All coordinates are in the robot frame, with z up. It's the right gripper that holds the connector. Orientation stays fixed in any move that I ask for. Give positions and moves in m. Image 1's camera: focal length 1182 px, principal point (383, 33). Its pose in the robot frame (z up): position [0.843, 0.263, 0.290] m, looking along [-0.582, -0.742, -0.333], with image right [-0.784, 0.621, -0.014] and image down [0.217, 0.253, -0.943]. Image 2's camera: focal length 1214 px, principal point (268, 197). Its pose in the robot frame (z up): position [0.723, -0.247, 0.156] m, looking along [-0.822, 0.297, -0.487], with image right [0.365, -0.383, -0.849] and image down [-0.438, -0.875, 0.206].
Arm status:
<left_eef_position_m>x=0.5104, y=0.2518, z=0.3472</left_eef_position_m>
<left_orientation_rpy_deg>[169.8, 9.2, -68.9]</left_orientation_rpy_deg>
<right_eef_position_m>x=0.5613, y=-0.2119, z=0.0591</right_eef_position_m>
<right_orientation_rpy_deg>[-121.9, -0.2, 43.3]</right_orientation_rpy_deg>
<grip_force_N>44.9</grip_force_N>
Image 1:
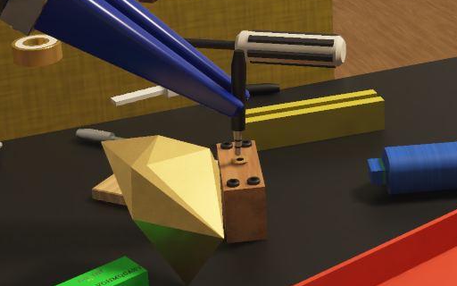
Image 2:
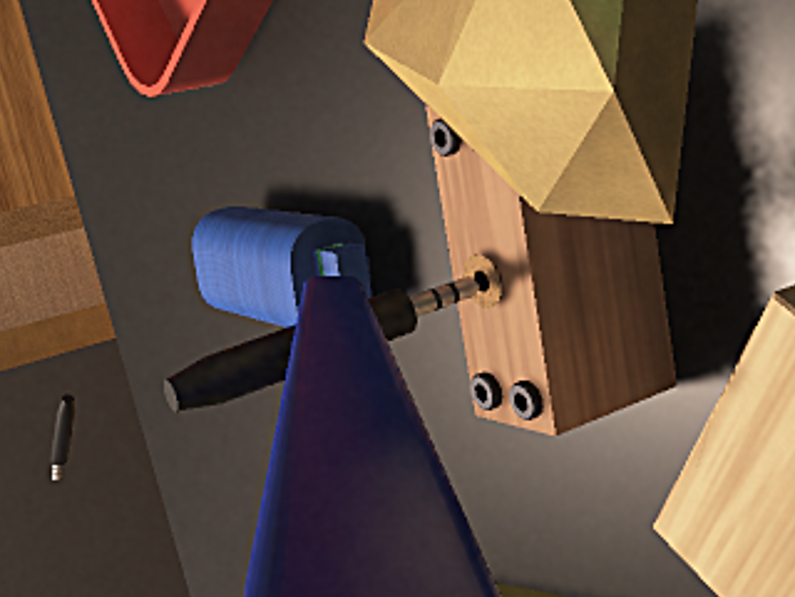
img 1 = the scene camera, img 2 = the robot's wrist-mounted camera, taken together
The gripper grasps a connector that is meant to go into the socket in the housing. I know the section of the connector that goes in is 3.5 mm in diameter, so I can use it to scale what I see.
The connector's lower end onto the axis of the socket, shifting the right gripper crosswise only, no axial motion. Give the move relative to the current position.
x=-0.0010, y=0.0004, z=0.0000
